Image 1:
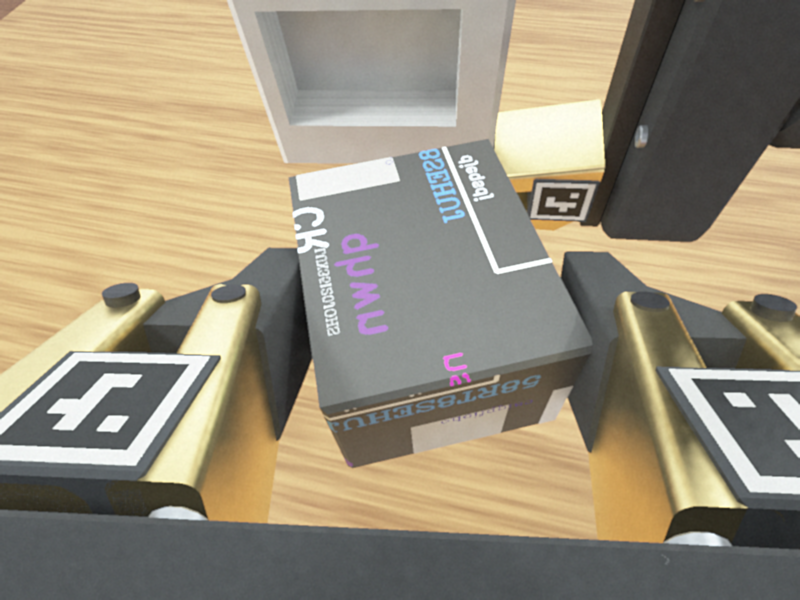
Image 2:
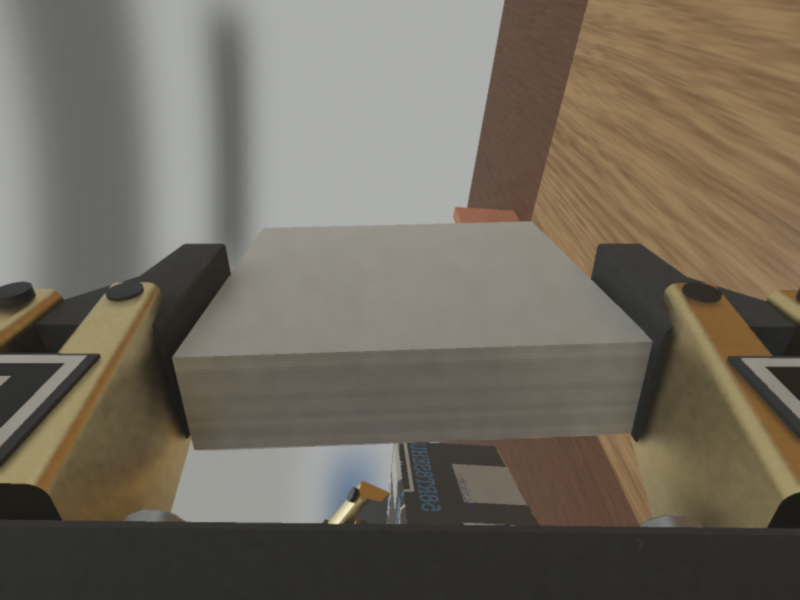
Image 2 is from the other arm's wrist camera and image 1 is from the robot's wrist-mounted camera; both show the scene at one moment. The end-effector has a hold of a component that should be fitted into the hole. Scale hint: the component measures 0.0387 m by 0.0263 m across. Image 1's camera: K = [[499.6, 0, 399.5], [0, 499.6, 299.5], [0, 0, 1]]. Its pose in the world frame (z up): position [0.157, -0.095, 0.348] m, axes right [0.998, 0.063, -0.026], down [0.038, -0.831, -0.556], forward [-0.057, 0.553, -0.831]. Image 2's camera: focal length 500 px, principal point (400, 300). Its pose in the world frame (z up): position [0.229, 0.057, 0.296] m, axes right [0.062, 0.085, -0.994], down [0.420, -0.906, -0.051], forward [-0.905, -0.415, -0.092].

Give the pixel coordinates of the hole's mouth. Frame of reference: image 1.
(365, 74)
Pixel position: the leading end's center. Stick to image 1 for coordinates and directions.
(393, 205)
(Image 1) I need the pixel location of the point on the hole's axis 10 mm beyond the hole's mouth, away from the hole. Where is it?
(360, 105)
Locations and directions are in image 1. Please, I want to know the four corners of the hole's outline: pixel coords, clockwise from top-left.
(254, 11), (463, 8), (455, 126), (289, 125)
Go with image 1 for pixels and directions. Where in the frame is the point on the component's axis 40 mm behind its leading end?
(444, 371)
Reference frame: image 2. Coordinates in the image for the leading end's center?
(459, 480)
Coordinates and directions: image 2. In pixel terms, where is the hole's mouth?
(414, 343)
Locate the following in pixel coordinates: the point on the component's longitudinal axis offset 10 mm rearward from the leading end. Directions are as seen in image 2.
(454, 523)
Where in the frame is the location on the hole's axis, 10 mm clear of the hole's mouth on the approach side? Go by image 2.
(414, 385)
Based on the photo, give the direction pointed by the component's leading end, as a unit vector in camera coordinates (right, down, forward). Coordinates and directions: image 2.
[0.09, -0.99, -0.15]
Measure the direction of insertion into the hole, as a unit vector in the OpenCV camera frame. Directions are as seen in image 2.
[-0.01, -0.91, -0.42]
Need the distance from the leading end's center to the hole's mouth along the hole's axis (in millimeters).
29.4 mm
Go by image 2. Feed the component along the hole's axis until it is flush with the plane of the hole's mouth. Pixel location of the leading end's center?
(465, 363)
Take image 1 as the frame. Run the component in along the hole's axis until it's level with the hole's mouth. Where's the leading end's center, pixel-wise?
(401, 107)
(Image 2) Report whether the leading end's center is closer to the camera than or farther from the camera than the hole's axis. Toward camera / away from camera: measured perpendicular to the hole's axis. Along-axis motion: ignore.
closer
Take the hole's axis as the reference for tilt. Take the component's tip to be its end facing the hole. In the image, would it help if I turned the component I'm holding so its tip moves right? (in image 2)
No
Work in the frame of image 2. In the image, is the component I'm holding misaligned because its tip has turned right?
Yes
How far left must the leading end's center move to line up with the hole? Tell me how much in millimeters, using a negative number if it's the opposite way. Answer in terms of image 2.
9.9
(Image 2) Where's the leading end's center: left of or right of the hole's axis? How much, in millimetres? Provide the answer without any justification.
right, 9.9 mm
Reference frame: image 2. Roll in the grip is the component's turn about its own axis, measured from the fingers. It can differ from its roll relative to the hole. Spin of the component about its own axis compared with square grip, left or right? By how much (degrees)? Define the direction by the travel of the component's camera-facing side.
left, 0.9°
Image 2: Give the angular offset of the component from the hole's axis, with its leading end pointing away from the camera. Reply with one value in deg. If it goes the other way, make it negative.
17.0
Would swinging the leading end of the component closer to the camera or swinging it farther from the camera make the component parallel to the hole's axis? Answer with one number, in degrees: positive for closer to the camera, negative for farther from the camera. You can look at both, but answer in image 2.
17.0
